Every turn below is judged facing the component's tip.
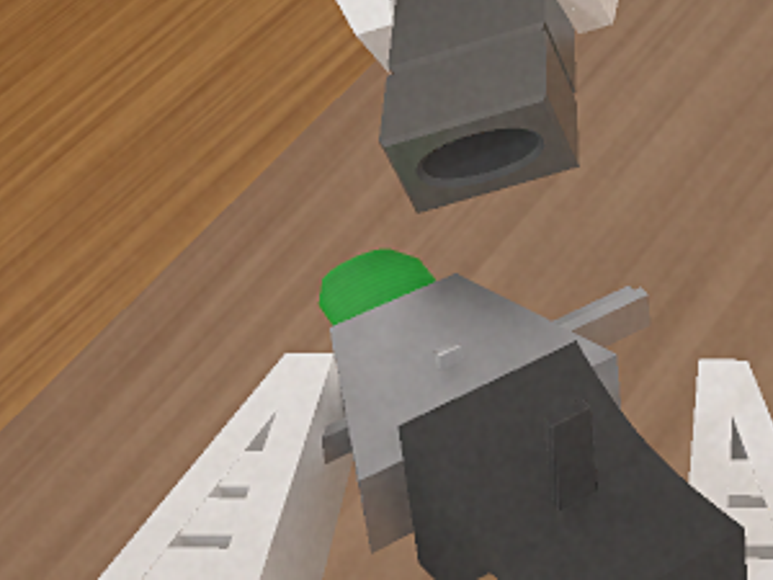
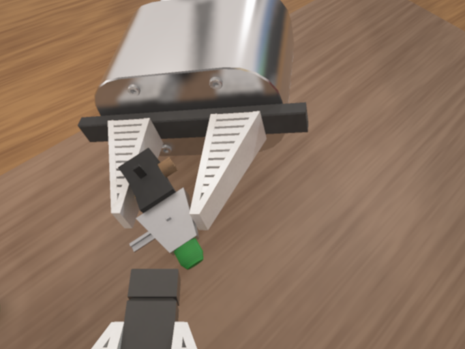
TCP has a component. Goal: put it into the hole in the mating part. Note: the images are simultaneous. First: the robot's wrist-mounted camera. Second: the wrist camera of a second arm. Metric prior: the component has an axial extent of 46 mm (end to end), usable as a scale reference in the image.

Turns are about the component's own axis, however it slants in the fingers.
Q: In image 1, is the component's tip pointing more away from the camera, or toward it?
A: Away
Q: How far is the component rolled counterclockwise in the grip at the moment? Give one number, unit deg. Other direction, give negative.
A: -2
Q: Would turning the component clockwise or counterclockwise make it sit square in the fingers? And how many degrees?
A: Counterclockwise, 2°
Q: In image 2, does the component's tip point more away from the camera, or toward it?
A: Toward
